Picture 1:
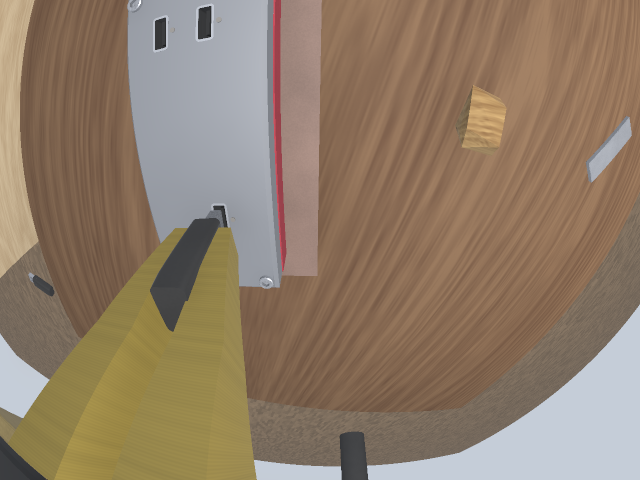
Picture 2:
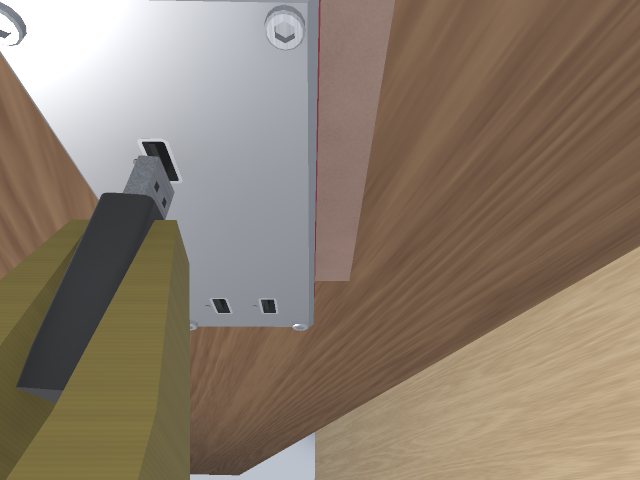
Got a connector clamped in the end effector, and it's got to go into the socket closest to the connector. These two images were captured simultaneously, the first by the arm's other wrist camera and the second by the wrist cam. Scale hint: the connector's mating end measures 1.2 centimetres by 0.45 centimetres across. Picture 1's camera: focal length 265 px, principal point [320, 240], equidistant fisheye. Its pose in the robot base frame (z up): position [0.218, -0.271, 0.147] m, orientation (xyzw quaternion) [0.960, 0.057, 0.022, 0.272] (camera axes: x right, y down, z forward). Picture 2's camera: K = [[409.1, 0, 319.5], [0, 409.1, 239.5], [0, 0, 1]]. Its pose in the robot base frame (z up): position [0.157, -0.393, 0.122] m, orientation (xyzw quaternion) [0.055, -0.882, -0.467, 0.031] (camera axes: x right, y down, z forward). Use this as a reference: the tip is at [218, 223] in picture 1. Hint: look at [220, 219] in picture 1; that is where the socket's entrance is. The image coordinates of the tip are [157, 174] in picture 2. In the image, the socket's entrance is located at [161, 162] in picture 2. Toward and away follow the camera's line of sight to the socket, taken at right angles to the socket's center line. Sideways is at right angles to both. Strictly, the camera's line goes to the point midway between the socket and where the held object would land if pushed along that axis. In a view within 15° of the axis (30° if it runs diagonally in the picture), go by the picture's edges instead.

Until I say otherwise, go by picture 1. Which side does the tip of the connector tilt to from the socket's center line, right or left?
Left
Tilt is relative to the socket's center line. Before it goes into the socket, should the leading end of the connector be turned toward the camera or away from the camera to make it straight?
toward
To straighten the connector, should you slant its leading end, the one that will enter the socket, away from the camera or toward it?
toward
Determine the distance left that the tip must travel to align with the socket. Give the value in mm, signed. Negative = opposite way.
0
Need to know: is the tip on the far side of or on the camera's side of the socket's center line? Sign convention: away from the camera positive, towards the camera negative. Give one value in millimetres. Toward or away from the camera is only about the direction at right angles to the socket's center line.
0
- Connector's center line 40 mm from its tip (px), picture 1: [184, 290]
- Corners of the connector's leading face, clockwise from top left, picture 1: [210, 210], [221, 209], [225, 236], [215, 237]
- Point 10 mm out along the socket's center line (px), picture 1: [212, 231]
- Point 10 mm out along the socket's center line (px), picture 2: [151, 195]
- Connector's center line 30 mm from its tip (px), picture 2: [111, 297]
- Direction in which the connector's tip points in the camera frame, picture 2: [0.07, -0.84, 0.55]
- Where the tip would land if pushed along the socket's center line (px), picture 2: [161, 162]
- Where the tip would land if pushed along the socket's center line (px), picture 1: [220, 219]
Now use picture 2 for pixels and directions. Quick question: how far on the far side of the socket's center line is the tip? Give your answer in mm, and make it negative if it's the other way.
0
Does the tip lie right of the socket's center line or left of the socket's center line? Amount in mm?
0 mm
